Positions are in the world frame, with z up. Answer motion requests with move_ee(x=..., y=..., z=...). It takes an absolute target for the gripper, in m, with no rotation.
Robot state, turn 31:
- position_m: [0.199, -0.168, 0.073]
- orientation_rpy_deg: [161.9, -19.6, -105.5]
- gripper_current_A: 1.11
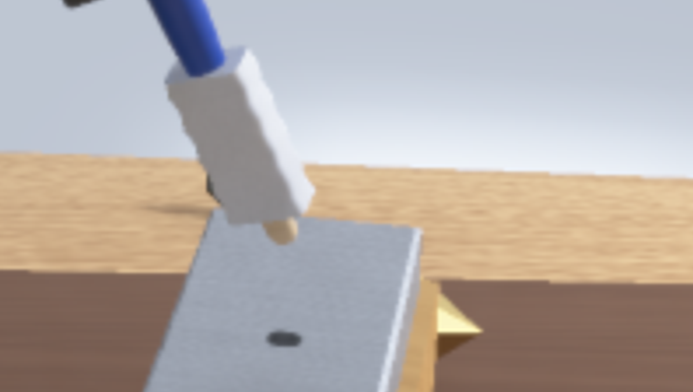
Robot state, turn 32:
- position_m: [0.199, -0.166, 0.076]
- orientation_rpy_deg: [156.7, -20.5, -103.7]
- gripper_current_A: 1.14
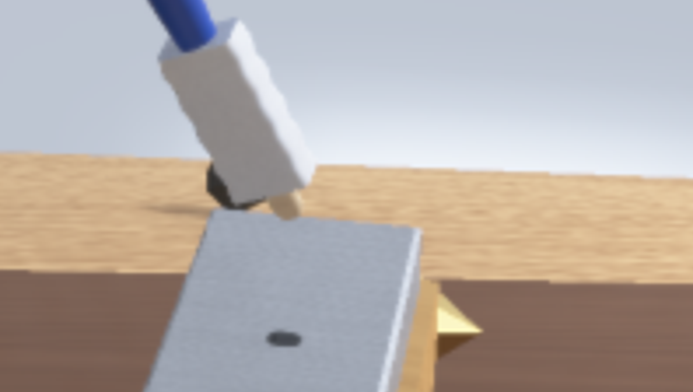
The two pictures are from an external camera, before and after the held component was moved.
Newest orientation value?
[156.7, -20.5, -103.7]

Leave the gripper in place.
move_ee(x=0.199, y=-0.166, z=0.076)
